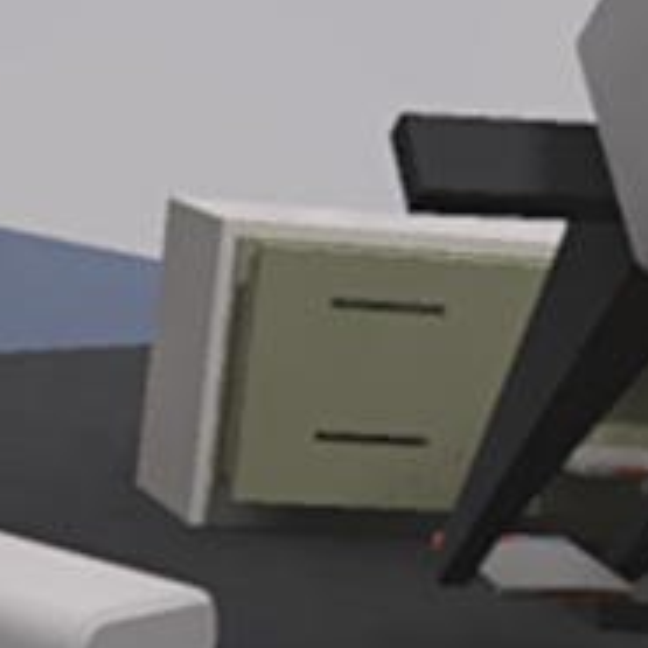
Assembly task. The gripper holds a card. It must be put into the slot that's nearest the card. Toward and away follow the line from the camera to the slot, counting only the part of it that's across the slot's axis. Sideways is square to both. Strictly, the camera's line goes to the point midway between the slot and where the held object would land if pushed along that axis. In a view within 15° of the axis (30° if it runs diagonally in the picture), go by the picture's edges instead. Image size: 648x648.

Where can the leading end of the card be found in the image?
(496, 541)

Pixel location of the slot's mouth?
(372, 440)

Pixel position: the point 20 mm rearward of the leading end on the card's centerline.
(539, 573)

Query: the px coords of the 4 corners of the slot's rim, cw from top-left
(315, 431), (429, 437), (427, 449), (314, 443)

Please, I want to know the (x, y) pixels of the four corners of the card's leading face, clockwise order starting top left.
(433, 534), (560, 537), (559, 548), (432, 545)

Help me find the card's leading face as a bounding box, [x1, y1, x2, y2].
[432, 534, 560, 548]

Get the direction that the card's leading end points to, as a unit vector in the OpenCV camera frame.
[-0.20, -0.21, 0.96]

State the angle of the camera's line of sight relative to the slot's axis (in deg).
25

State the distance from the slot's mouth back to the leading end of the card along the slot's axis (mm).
65.9

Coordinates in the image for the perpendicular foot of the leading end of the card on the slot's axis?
(510, 515)

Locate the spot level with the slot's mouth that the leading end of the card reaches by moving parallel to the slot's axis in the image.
(360, 463)

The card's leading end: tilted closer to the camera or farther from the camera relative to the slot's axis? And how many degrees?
2° farther

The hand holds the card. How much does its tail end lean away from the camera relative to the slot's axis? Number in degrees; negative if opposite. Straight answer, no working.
-2

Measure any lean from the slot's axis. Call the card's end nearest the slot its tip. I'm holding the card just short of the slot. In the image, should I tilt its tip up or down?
Down

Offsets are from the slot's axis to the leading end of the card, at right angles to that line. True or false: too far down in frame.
True
